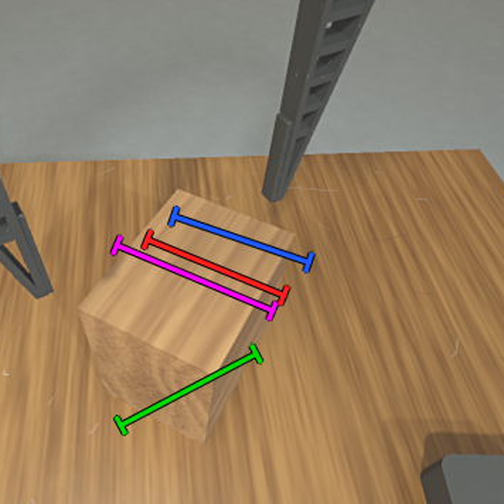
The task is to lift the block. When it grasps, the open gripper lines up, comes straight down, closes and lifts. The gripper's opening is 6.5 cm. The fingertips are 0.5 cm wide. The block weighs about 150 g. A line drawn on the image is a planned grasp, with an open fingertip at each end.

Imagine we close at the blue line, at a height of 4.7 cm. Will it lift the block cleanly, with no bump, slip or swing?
No.
